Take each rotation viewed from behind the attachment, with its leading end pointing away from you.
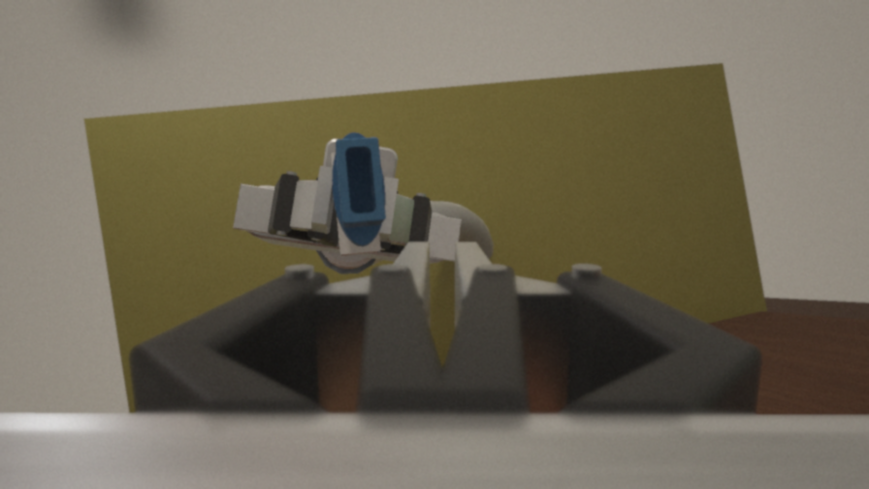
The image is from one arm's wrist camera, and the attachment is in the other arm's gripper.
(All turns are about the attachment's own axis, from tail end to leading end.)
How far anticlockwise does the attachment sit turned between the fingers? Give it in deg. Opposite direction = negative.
-14
